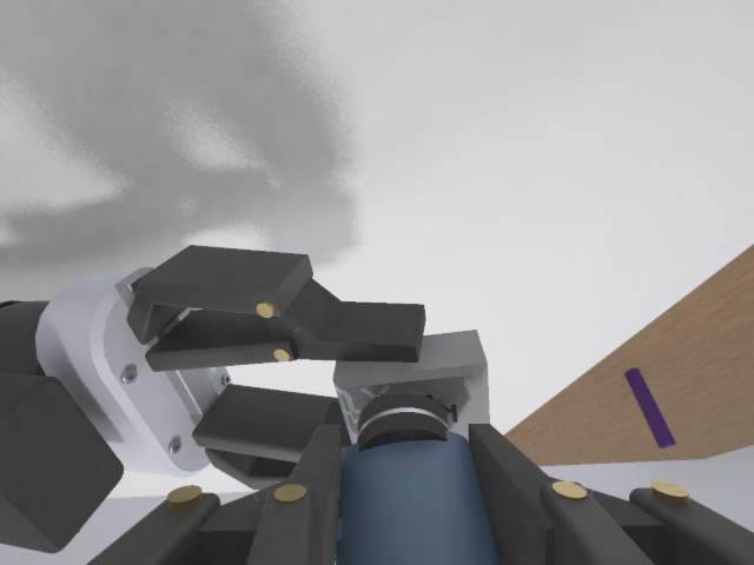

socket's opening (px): [405, 423]
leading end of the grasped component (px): [402, 423]
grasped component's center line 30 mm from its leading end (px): [413, 548]
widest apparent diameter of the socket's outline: 87 px
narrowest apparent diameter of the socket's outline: 60 px
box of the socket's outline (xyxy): [361, 391, 448, 451]
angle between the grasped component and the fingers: 31°
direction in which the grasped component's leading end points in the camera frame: [-0.02, -0.50, 0.87]
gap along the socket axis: 2.7 mm
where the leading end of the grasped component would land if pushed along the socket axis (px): [402, 415]
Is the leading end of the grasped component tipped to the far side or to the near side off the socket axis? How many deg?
near side, 1°
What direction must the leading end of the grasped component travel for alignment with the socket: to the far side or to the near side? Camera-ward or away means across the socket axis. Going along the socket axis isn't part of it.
far side
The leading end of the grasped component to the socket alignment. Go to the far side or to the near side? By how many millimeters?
far side, 3.2 mm
